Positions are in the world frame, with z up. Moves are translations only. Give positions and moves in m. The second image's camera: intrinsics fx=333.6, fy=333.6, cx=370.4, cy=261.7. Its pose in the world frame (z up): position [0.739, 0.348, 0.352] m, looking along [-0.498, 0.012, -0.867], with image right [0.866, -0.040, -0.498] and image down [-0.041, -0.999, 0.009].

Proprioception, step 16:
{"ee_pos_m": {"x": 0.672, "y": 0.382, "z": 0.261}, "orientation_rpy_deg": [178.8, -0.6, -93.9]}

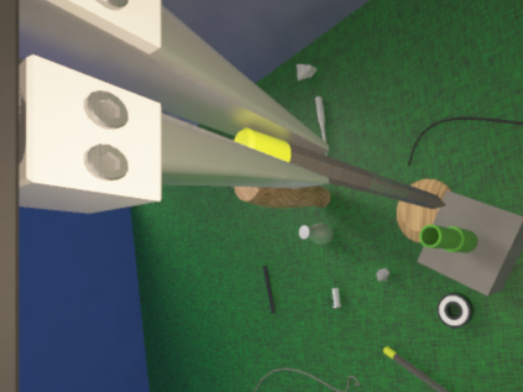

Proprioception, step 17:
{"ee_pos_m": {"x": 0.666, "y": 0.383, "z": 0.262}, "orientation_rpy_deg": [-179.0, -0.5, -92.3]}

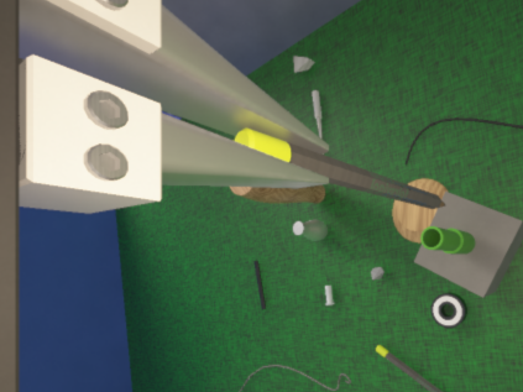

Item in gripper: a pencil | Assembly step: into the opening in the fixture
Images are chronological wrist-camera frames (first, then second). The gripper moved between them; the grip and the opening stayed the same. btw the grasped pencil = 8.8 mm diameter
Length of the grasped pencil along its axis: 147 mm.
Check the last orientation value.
[-179.0, -0.5, -92.3]
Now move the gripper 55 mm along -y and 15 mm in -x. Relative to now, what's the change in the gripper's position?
{"x": -0.015, "y": -0.055, "z": 0.000}
